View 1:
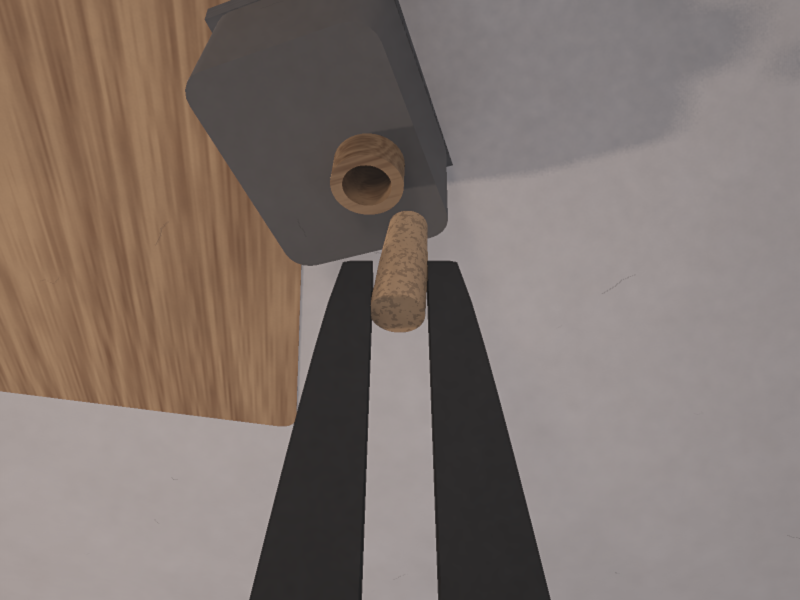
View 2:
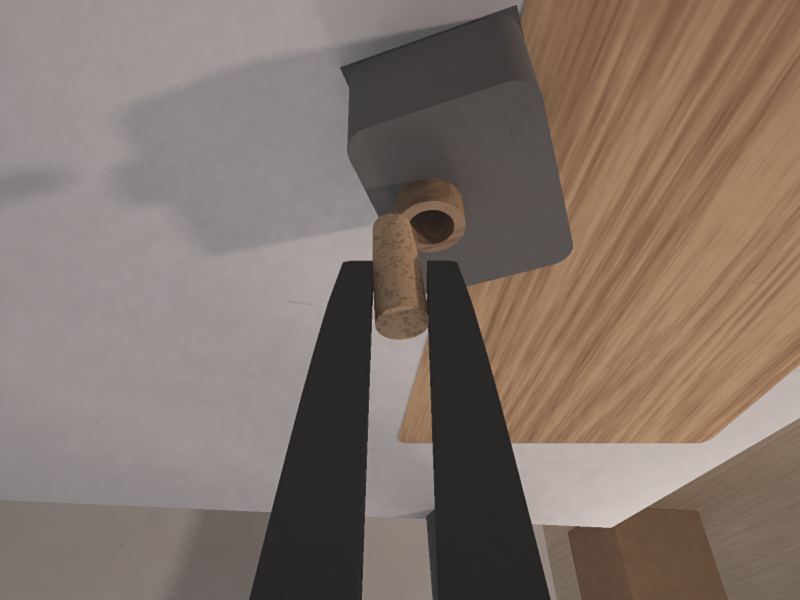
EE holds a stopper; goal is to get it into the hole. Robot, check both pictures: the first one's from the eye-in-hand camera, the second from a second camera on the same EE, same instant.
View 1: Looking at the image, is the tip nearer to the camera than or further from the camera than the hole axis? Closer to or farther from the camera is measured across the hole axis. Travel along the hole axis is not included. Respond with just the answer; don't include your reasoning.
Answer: Further
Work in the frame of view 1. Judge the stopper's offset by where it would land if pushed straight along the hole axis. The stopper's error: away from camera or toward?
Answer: Away from the camera.
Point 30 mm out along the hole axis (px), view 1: (358, 264)
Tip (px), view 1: (408, 226)
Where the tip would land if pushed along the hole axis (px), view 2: (390, 208)
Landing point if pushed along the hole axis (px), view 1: (409, 208)
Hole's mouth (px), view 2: (431, 227)
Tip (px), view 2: (391, 227)
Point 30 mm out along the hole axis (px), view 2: (438, 309)
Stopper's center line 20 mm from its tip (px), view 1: (401, 277)
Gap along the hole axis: 0.0074 m
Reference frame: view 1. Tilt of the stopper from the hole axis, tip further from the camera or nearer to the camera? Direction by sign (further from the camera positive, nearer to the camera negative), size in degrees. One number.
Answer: +1
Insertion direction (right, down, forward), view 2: [-0.03, -0.75, 0.66]
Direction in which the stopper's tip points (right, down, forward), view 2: [-0.09, -0.77, 0.63]
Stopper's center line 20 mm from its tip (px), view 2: (398, 284)
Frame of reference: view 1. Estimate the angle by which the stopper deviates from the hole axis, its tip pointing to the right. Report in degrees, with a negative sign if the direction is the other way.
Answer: +3
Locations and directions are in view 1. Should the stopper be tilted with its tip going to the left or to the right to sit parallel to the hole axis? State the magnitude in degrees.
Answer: 3° left
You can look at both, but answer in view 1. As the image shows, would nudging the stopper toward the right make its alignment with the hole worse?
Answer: Yes
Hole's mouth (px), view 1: (366, 186)
